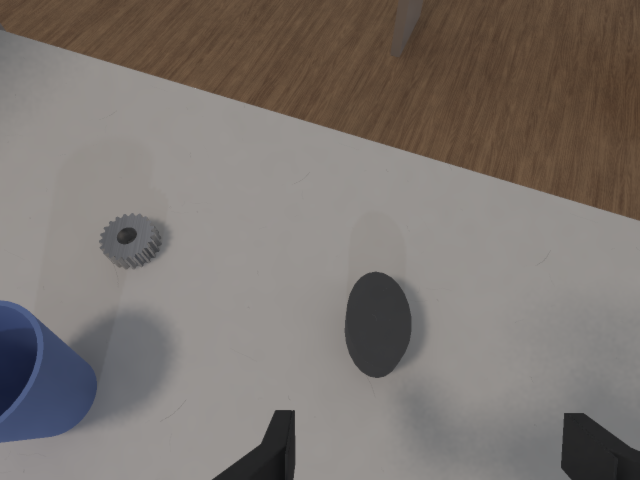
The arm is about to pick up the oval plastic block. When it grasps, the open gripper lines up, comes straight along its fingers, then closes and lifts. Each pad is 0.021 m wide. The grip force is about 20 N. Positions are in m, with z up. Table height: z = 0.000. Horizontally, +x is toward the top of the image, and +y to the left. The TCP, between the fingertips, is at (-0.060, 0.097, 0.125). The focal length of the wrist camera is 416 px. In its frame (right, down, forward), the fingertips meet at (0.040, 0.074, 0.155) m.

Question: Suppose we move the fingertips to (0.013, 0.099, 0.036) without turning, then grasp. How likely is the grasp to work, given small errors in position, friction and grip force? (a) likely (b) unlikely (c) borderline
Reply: c

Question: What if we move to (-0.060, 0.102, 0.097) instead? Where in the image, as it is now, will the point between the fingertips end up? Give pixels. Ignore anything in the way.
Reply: (401, 443)

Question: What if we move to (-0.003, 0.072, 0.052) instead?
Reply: (431, 340)

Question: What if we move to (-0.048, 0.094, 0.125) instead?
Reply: (432, 403)

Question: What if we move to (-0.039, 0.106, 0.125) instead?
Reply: (398, 379)

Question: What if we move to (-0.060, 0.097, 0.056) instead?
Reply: (399, 448)

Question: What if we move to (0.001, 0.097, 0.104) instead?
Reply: (402, 304)

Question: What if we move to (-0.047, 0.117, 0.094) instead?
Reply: (364, 412)
